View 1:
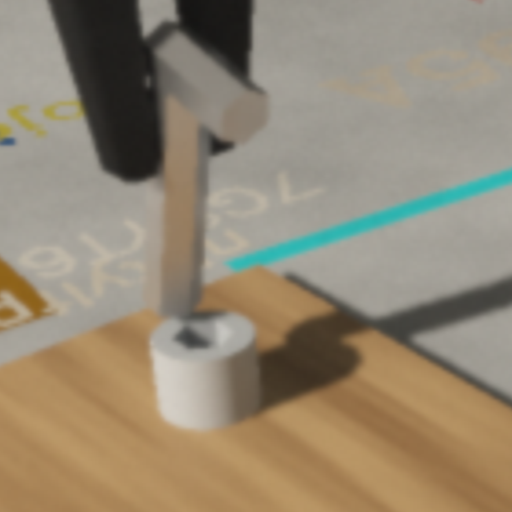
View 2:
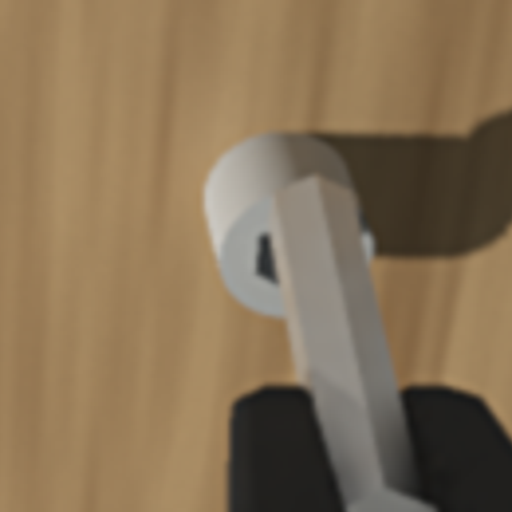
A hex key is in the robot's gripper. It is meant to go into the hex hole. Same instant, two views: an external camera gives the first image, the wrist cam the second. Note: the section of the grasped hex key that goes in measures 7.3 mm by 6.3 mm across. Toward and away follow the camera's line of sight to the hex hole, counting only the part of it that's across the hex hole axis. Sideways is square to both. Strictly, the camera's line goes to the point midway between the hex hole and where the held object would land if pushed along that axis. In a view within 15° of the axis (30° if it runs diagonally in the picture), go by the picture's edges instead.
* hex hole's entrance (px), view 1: (202, 335)
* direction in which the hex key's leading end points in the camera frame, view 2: [-0.01, -0.71, 0.70]
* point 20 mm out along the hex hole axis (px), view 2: (340, 400)
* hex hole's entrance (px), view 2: (295, 254)
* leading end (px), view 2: (308, 202)

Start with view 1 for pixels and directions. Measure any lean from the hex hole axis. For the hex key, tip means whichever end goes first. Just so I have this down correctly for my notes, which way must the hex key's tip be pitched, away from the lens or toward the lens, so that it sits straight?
Toward

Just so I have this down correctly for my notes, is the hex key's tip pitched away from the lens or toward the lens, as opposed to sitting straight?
Away
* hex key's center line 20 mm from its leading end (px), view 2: (349, 394)
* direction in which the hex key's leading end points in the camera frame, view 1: [-0.11, 0.70, 0.71]

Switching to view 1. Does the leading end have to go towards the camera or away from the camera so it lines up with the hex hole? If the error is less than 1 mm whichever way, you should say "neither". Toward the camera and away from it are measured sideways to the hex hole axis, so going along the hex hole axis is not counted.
towards

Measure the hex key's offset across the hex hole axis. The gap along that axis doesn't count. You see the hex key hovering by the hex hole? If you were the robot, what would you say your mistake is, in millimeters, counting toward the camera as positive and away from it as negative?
-5.5 mm
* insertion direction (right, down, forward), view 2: [0.00, -0.52, 0.85]
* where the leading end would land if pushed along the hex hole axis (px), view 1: (174, 316)

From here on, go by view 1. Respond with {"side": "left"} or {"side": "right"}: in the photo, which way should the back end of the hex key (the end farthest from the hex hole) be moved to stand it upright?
{"side": "left"}

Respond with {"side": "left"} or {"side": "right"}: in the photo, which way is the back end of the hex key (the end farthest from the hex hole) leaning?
{"side": "right"}
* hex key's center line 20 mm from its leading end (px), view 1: (177, 171)
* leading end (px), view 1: (172, 303)
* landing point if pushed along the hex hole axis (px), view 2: (304, 190)
